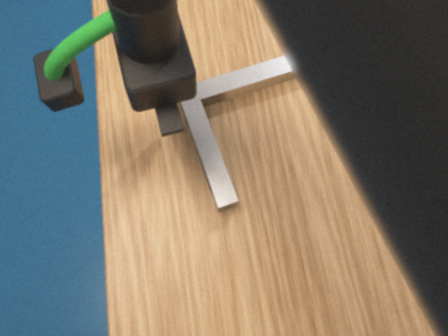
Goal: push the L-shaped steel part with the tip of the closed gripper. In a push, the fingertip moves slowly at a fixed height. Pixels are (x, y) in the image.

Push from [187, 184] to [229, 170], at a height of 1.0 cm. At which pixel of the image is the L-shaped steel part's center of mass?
[234, 109]

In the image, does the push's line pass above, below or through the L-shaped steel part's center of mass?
Below it

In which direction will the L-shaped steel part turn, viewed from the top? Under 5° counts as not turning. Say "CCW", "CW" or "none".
CCW
